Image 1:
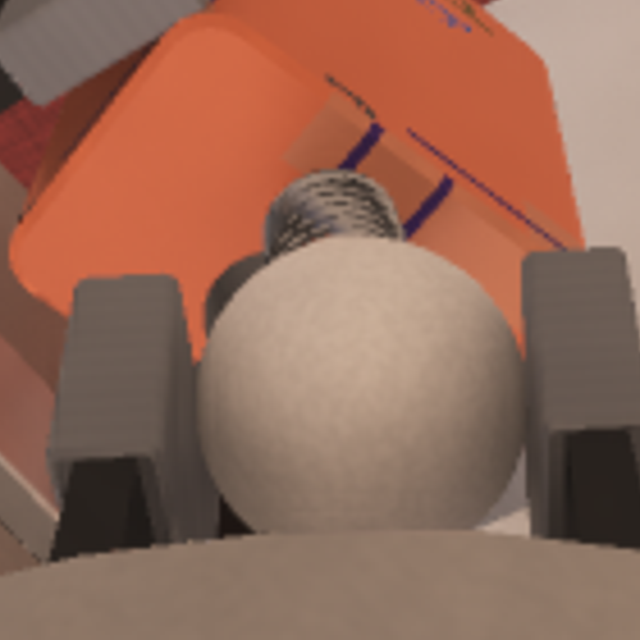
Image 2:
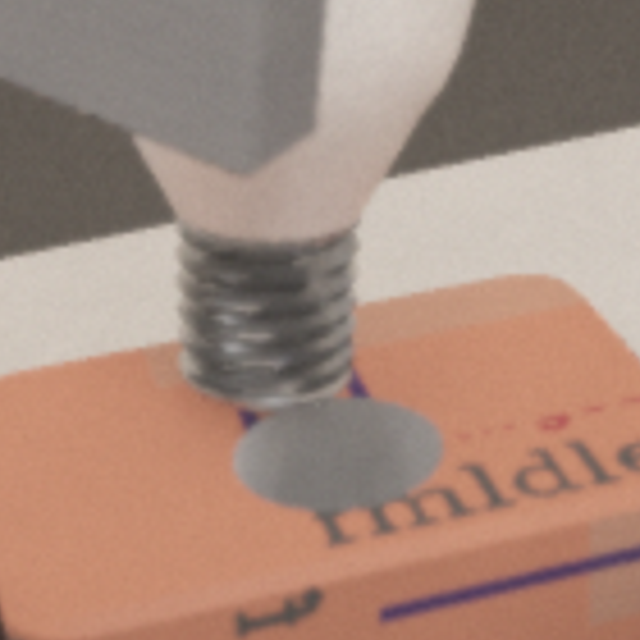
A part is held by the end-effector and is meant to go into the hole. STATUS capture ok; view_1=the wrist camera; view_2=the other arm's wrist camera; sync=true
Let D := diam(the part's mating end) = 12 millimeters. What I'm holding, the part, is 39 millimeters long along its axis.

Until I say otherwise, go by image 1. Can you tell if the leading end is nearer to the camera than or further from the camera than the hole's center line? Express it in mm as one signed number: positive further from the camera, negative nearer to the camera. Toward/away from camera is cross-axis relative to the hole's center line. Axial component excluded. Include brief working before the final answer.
Image 1: leading end at [331, 228], hole at [279, 319]
Image 2: leading end at [266, 373], hole at [338, 452]
Let g be the gap along the axis, d the offset away from image 1's camera, and s the offset to the right in image 1
s ≈ 3.9 mm
In image 1 it looks -8.1 mm out along the axis: 0.48 g + 0.88 d - 0.02 s = -8.1
In image 2 it looks 5.7 mm out along the axis: 0.84 g - 0.37 d + 0.39 s = 5.7
Solving: g = 0.8 mm, d = -9.5 mm
So: -9.5
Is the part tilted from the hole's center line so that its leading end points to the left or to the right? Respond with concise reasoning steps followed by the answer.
Leading end at [331, 228]
30 mm back along its center line: [367, 431]
If it were straight, that would be at [322, 414]
The difference has a component of 46.7 px to the right
At about 14.11 px/mm, that's 46.7 / 14.11 = 3.3 mm
Its tail end leans asin(3.3 / 30) = 6° that way, so its leading end points to the left
So: left
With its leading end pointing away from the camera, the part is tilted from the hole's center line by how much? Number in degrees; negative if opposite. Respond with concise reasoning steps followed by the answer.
If it were straight, the part would be seen about 26° from end-on
It's seen about 29° from end-on
Its tail end leans 29 - 26 = 3° further from the camera, so its leading end points nearer to the camera
So: -3
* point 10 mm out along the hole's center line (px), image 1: [274, 377]
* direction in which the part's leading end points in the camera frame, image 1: [-0.14, -0.58, 0.80]
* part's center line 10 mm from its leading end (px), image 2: [268, 233]
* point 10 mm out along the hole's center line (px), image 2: [325, 311]
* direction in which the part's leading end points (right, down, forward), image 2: [-0.06, 0.84, 0.53]
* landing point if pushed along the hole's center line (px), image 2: [268, 383]
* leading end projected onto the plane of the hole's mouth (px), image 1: [331, 224]
